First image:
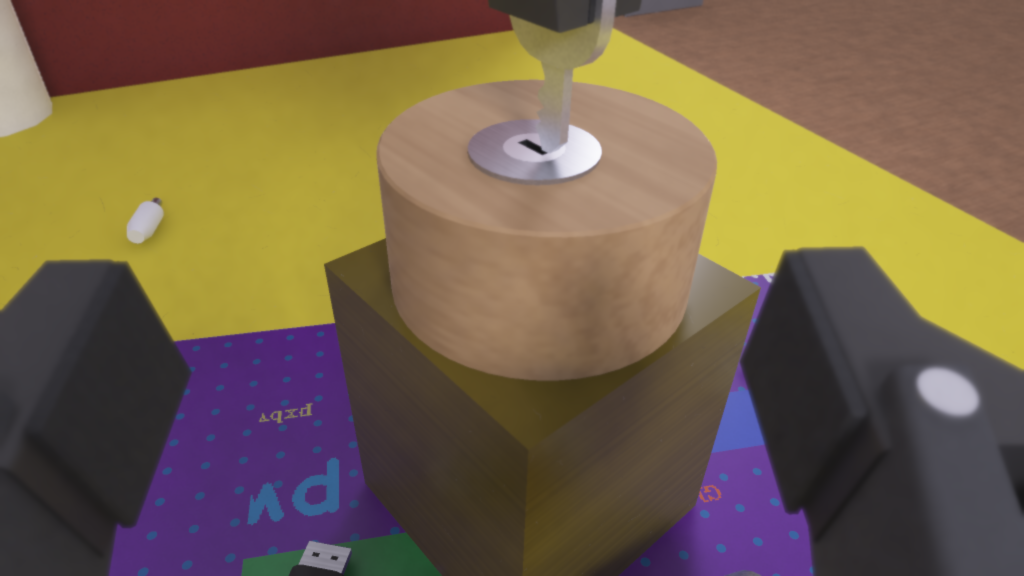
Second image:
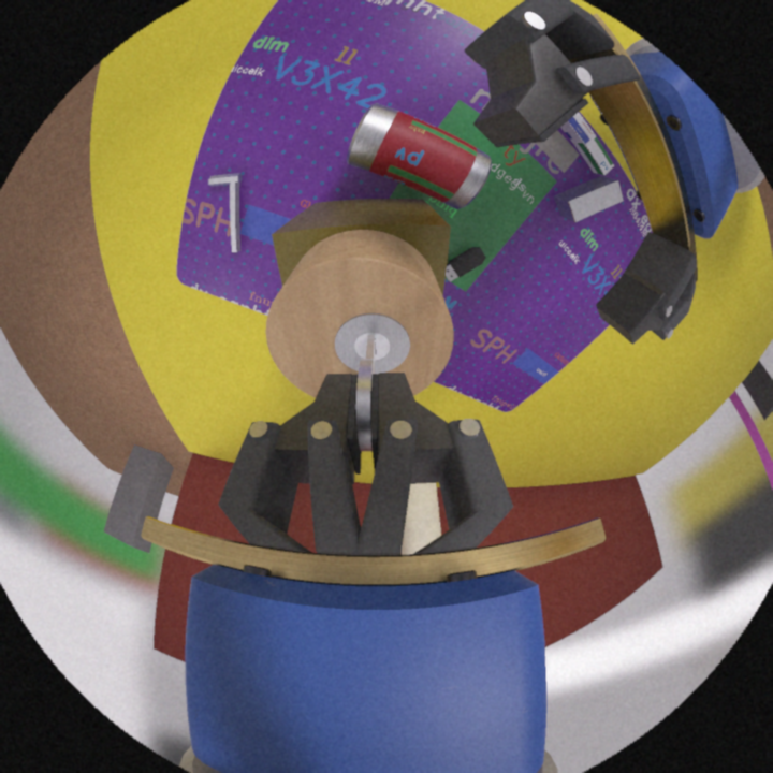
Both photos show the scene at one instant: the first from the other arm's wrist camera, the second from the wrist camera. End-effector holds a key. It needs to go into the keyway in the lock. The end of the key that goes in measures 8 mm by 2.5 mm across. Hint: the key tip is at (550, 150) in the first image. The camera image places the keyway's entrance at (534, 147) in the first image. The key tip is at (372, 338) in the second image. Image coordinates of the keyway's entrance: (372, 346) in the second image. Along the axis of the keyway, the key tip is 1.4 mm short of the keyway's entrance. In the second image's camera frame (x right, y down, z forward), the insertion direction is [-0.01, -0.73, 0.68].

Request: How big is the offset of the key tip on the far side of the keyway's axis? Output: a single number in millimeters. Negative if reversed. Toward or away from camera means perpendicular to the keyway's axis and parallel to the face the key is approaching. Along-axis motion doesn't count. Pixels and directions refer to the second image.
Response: -5.2

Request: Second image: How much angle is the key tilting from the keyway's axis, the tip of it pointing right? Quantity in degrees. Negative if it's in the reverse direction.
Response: 1

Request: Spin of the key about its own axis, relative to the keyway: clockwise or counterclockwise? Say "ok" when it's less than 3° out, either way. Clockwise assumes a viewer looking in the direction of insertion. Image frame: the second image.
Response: ok

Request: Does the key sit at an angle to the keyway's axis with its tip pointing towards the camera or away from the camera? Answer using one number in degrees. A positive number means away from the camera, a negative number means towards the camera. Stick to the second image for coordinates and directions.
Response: -1
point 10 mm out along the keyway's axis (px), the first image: (535, 104)
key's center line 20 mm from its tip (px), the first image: (555, 58)
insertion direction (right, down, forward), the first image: [-0.02, 0.79, 0.61]
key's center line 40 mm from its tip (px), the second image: (366, 428)
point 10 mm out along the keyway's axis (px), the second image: (371, 363)
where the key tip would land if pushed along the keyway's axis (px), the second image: (372, 336)
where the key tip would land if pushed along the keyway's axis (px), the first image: (549, 155)
